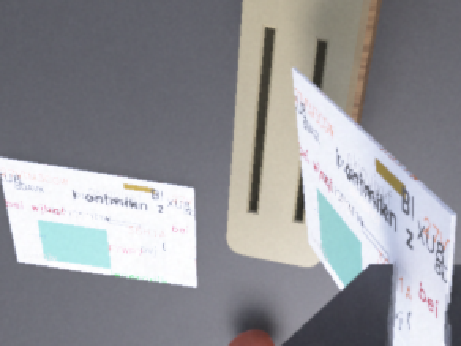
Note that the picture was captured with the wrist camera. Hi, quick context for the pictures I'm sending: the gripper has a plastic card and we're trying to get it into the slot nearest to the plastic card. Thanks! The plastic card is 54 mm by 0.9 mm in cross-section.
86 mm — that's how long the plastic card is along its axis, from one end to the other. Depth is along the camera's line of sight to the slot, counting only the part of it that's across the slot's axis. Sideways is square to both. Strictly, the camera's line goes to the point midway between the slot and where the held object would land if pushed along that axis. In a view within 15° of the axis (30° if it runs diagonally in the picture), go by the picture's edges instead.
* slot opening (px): (309, 138)
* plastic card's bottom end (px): (302, 162)
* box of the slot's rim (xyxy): [293, 40, 327, 222]
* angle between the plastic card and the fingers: 27.7°
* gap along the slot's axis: 9 mm
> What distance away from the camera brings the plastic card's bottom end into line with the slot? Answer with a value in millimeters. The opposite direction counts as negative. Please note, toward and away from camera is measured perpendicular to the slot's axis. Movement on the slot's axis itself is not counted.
-4
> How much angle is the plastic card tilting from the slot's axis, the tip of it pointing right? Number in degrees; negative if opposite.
-26.2
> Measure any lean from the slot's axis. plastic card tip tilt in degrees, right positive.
-26.2
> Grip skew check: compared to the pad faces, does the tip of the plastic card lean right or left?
left
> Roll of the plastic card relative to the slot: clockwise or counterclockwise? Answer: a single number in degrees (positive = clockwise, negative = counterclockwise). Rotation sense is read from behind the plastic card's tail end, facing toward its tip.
-12.5
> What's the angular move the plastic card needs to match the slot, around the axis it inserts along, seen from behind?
12.5 degrees clockwise
